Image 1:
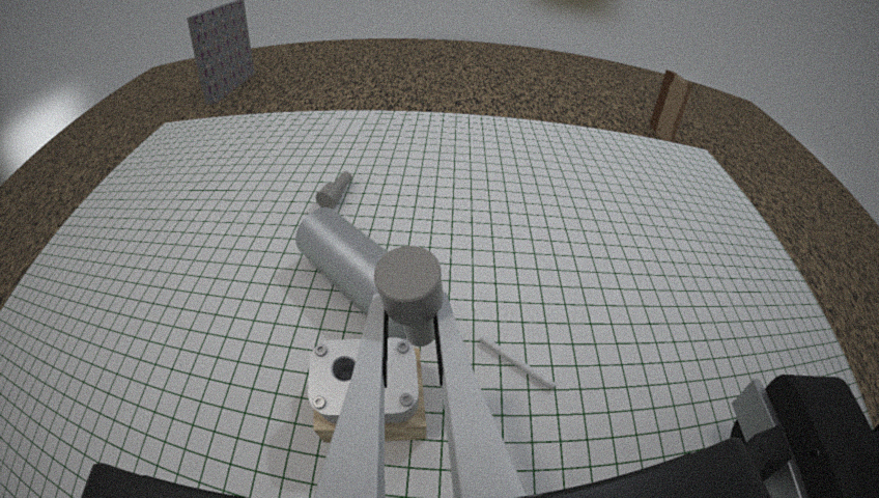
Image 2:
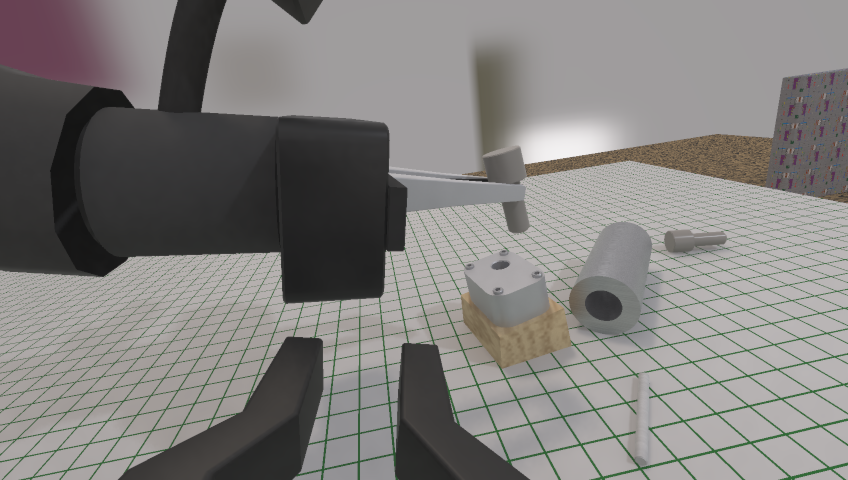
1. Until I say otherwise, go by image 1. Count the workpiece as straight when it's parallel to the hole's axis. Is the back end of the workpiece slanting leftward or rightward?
It slants leftward.

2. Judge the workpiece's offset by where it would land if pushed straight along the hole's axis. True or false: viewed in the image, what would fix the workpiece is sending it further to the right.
False

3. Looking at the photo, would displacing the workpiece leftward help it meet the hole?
Yes
